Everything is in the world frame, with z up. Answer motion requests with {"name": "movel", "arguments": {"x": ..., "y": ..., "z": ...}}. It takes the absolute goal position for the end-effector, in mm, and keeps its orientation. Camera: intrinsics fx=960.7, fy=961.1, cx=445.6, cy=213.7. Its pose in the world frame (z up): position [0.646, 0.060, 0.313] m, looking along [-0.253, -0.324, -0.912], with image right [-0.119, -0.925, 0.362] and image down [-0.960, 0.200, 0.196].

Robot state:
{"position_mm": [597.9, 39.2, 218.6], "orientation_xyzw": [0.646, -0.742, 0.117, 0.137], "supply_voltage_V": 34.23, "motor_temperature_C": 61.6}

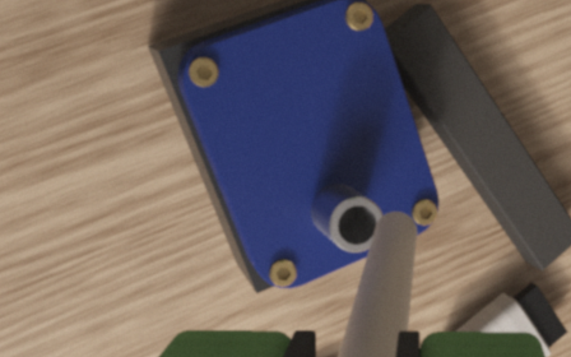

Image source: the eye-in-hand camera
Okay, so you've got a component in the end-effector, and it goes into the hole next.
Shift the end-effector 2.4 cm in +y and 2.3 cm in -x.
{"name": "movel", "arguments": {"x": 574.9, "y": 63.2, "z": 218.6}}
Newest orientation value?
[0.646, -0.742, 0.117, 0.137]
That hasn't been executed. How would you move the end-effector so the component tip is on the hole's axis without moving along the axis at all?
{"name": "movel", "arguments": {"x": 595.2, "y": 41.6, "z": 218.6}}
